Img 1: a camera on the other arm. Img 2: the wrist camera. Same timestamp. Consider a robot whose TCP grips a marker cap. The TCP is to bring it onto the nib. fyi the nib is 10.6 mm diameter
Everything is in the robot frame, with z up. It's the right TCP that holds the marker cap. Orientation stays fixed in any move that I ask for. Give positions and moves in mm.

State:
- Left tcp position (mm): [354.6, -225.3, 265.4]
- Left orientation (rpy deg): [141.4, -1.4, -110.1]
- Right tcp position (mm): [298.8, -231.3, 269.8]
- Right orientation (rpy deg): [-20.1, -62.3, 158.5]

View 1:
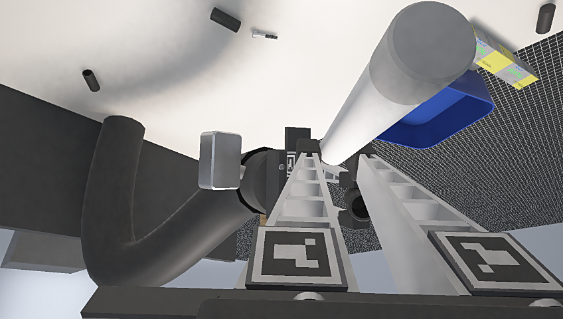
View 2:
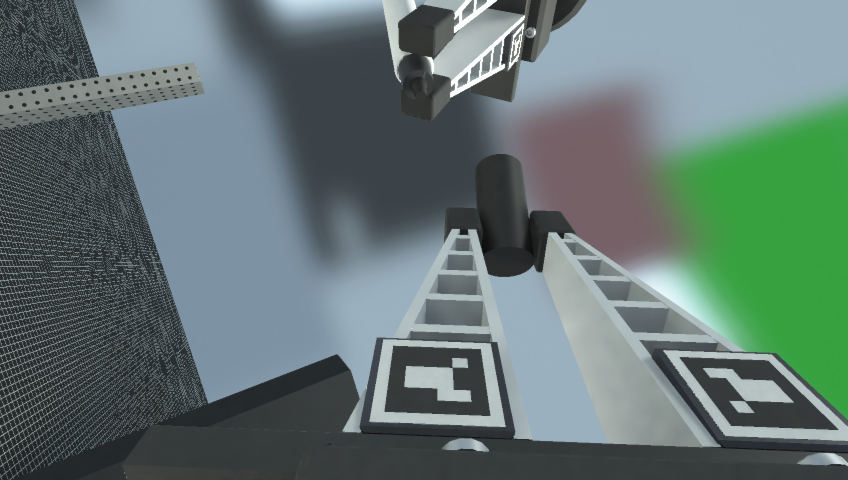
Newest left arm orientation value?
[141.4, -1.4, -110.1]
